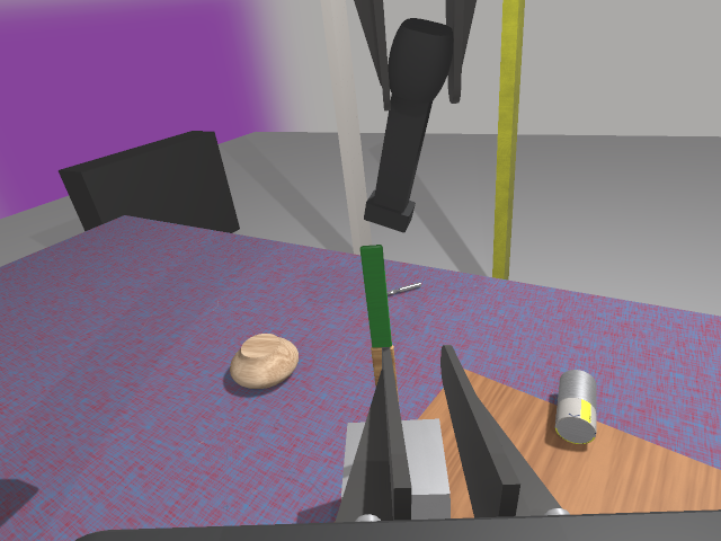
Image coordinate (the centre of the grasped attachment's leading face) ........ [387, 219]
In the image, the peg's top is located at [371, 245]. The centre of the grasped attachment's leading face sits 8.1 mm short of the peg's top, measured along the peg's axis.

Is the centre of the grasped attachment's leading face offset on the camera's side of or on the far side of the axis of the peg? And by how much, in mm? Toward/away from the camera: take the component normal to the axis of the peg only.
7.0 mm to the far side

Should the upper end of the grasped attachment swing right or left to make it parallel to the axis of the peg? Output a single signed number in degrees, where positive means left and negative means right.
13

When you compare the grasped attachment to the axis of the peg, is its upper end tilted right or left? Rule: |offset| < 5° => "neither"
Right

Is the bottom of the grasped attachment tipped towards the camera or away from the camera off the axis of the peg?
Away

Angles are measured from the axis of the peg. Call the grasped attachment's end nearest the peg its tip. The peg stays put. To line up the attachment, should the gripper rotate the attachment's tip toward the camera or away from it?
Rotate the tip 16° toward the camera.

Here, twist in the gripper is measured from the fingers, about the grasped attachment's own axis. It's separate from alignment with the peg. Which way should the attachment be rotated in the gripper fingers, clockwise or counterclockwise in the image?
Counterclockwise

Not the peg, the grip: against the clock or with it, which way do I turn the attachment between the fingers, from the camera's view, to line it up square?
against

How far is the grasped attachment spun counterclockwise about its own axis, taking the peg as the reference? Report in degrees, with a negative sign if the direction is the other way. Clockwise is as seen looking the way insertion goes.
-18

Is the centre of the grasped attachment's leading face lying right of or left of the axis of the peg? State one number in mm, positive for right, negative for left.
8.0

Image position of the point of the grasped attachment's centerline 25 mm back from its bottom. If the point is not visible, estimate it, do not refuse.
[398, 167]

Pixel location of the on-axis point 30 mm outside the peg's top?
[363, 175]

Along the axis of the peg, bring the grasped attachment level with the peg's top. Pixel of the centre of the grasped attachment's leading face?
[389, 236]

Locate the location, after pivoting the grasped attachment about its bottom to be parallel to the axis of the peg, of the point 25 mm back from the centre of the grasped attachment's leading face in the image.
[382, 160]

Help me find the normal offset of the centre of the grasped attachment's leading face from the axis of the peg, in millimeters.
10.6
